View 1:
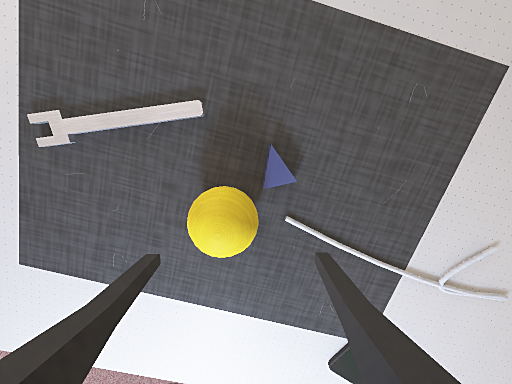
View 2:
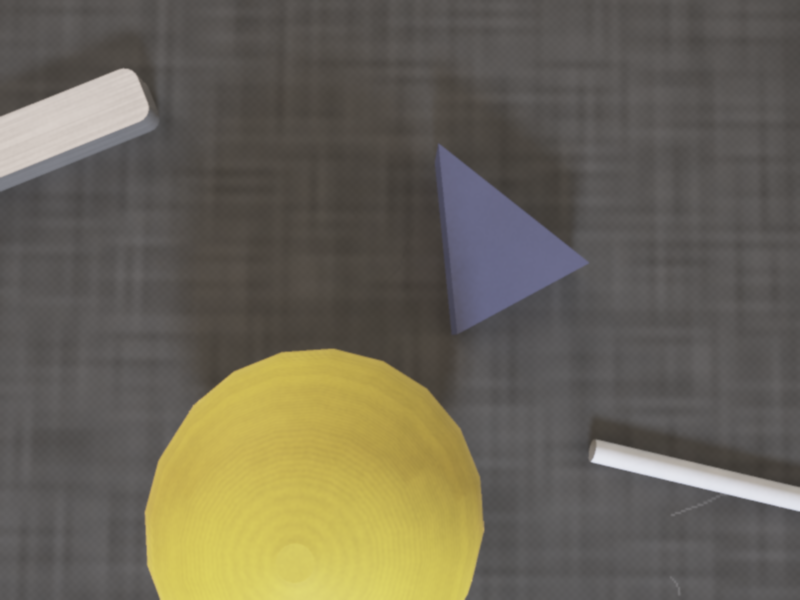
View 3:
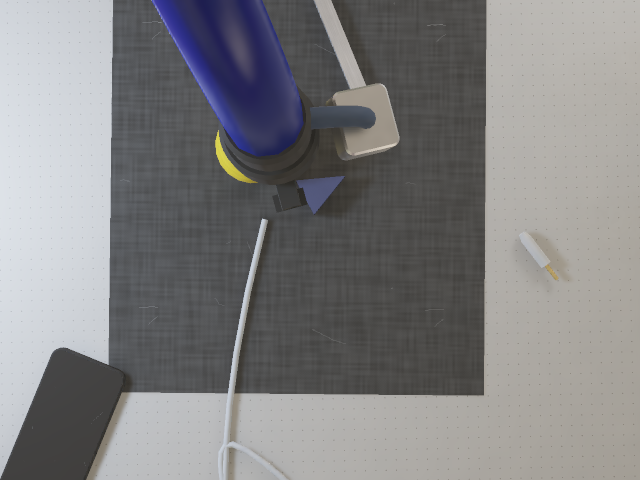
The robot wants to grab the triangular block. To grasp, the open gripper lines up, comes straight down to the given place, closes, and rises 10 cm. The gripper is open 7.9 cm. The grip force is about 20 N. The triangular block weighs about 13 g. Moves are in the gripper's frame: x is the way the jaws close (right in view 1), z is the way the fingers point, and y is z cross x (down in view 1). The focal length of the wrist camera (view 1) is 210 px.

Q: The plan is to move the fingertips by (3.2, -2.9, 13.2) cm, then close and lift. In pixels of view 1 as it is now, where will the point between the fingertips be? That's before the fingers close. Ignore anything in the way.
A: (277, 166)

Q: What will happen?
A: It's held firmly, and lifts cleanly.

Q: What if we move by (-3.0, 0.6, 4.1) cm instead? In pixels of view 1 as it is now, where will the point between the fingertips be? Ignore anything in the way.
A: (199, 233)

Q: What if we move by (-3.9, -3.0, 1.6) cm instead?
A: (167, 193)

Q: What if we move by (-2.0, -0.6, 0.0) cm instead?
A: (197, 247)

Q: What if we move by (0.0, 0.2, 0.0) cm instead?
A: (237, 261)

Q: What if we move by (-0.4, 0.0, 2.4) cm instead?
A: (234, 236)

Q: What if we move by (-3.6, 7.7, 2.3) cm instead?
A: (191, 338)

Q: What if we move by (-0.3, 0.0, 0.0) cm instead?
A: (232, 257)

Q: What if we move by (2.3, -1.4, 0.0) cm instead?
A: (283, 231)
